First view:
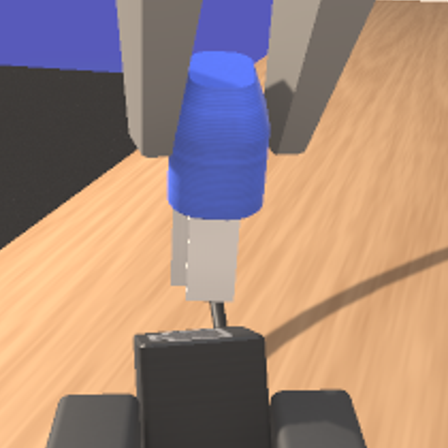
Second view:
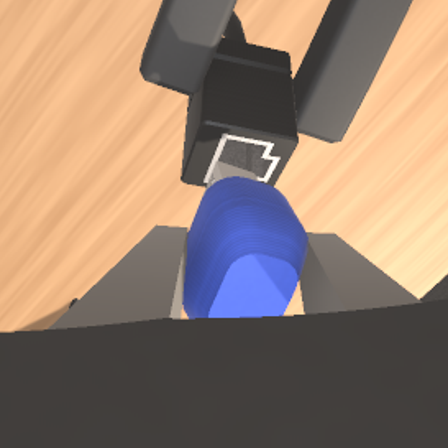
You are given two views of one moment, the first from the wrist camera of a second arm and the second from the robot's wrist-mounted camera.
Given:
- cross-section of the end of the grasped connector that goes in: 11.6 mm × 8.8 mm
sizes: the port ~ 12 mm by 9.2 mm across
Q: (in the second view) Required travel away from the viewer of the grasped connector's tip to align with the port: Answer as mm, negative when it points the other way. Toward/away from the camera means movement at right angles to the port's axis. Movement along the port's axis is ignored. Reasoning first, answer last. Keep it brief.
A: The second view: tip at (222, 198), port at (237, 163)
The first view: tip at (209, 277), port at (195, 334)
Let g be the gap along the axis, d the offset away from the second view's camera, and s the offset to the right in the second view
s ≈ -2.4 mm
In the second view it looks 5.7 mm out along the axis: 0.78 g + 0.62 d + 0.01 s = 5.7
In the first view it looks 7.9 mm out along the axis: 1.0 g + 0.09 d - 0.03 s = 7.9
Solving: g = 7.9 mm, d = -0.7 mm
Answer: 0.7
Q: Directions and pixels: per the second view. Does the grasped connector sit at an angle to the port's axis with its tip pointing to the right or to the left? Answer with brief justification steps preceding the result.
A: Tip at (222, 198)
30 mm back along its center line: (249, 290)
If it were straight, that would be at (217, 375)
The difference has a component of 29.7 px to the right
At about 8.14 px/mm, that's 29.7 / 8.14 = 3.6 mm
Its back end leans asin(3.6 / 30) = 7° that way, so its tip points to the left
Answer: Left
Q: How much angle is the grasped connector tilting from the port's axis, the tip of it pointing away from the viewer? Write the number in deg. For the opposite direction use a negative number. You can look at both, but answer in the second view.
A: 34
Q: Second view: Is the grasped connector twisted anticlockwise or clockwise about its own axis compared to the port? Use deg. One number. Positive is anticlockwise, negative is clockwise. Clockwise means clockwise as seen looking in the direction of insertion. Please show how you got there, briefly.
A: Across its tip, its midline runs from (197, 190) to (247, 206)
Matched to the port, that would run from (196, 193) to (248, 202)
So it's rolled about 7° clockwise
Answer: -7
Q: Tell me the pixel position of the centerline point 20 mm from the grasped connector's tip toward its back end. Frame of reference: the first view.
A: (216, 154)
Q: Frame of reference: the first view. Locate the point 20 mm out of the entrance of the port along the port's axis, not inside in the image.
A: (186, 194)
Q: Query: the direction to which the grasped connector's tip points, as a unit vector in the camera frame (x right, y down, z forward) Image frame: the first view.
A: [-0.05, 0.86, 0.51]
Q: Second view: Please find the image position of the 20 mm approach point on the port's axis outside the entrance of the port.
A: (236, 265)
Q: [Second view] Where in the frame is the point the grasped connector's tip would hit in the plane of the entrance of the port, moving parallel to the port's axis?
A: (223, 160)
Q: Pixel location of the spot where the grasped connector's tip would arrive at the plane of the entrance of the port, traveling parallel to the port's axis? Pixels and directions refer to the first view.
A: (212, 333)
